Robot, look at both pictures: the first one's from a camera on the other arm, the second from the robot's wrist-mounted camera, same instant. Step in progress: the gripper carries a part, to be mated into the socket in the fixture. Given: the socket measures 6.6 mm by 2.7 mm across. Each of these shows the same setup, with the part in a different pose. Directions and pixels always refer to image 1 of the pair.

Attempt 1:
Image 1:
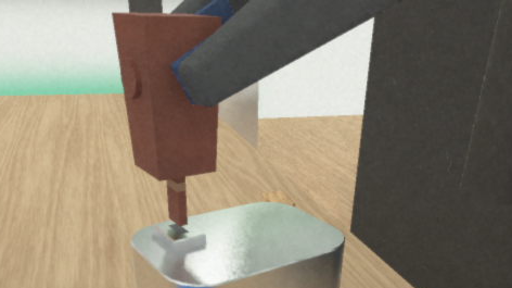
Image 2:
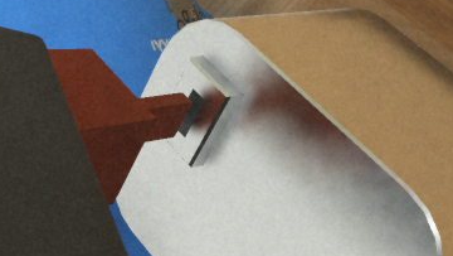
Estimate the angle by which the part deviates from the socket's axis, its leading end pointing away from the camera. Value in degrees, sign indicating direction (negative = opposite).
0.0
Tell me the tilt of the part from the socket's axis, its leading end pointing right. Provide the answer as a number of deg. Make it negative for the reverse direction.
0.0
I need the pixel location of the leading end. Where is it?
x=178, y=221

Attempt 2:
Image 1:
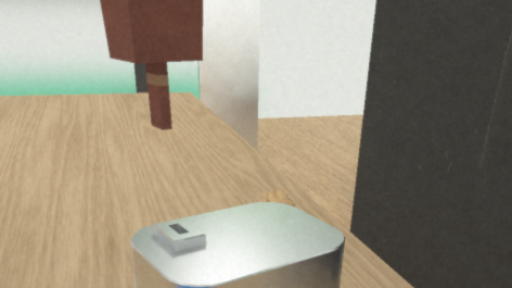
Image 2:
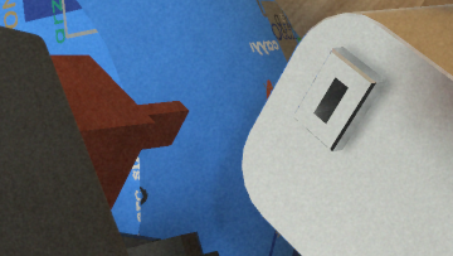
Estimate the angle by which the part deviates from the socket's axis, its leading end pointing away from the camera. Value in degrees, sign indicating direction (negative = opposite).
-1.4
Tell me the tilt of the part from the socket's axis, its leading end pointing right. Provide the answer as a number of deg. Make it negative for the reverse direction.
1.0
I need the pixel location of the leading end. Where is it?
x=161, y=127

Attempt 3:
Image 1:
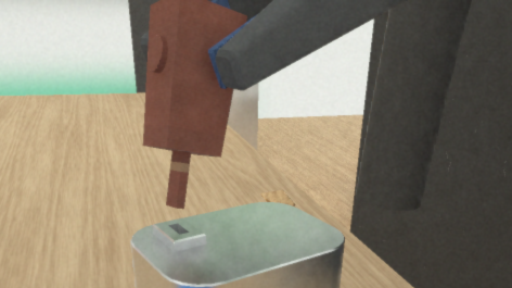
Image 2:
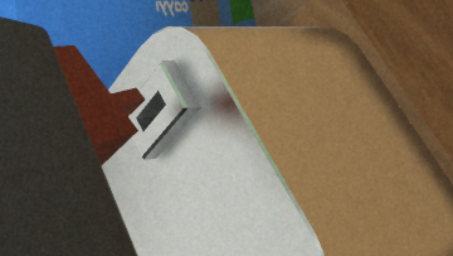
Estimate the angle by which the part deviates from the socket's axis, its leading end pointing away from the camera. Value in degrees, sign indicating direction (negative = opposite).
-16.9
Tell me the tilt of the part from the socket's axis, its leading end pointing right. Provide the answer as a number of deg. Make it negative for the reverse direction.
-10.2
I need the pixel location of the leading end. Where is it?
x=174, y=207

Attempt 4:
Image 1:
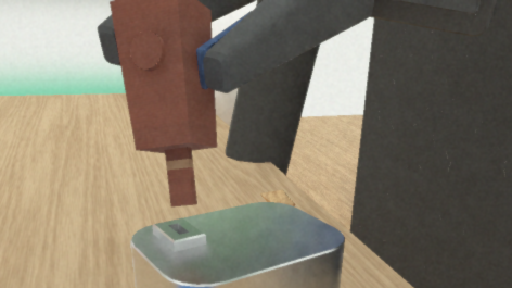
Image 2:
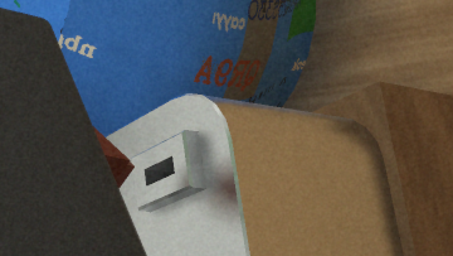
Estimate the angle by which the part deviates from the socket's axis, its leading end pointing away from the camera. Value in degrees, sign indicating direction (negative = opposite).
-21.4
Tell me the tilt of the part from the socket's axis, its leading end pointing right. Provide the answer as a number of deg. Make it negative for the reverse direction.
3.0
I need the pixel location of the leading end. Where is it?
x=184, y=205

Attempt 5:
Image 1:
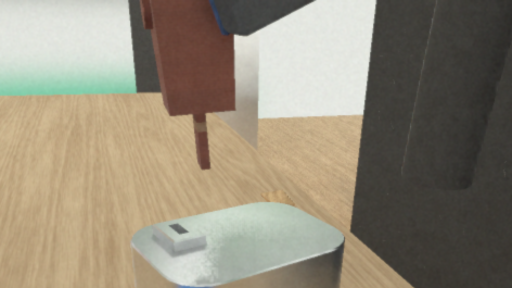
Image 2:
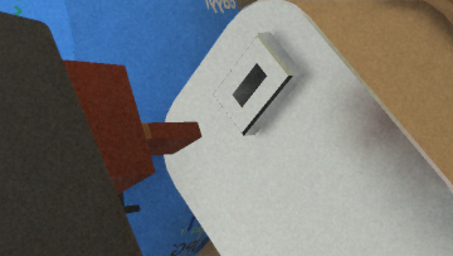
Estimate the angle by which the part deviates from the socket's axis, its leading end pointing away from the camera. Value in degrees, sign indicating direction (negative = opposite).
0.2
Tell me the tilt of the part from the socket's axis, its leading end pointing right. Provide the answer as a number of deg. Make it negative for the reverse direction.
3.7
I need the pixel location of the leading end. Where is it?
x=204, y=166

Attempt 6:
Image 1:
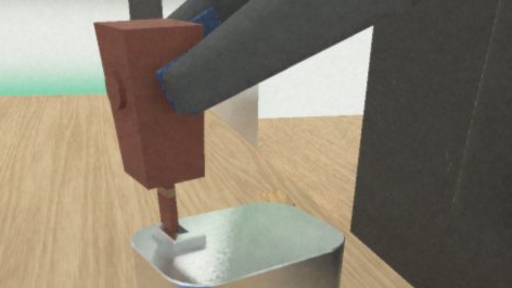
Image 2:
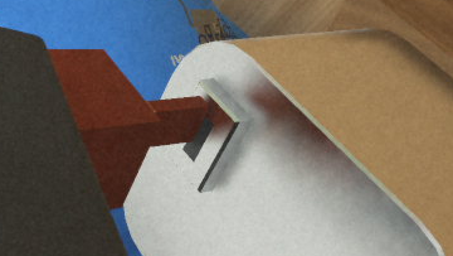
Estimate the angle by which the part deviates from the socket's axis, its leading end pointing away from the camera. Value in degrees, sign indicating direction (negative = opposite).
2.7
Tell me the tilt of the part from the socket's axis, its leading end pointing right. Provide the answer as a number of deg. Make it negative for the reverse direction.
2.2
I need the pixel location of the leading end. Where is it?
x=170, y=225
